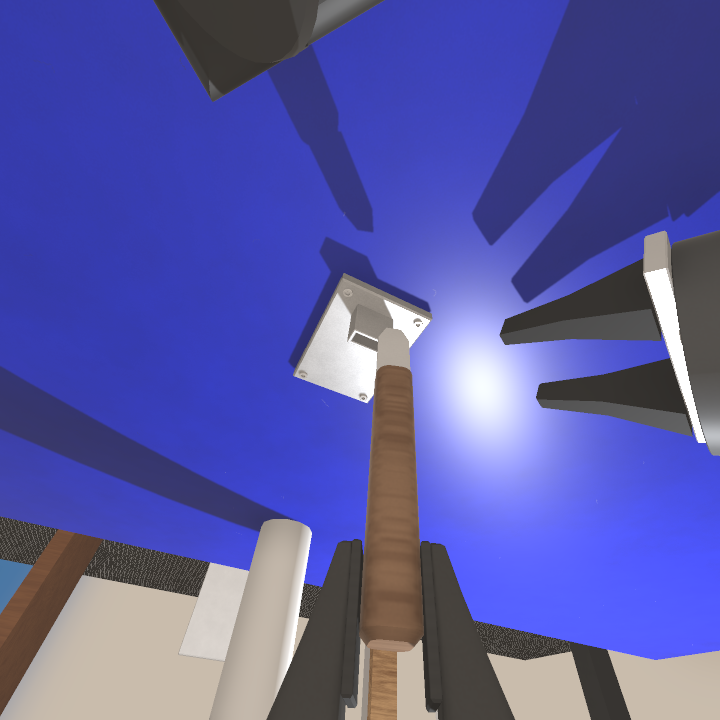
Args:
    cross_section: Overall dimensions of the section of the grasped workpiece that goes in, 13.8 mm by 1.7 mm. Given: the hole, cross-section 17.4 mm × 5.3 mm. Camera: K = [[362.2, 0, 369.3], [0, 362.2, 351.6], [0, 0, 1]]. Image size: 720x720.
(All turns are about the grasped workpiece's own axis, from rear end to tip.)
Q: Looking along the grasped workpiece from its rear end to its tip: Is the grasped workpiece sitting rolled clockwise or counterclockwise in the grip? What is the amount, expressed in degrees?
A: Clockwise, 10°

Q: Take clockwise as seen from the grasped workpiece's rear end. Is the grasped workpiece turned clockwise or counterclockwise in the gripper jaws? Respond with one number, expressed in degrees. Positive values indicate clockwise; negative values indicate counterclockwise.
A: 10

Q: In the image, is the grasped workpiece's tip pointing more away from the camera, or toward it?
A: Away
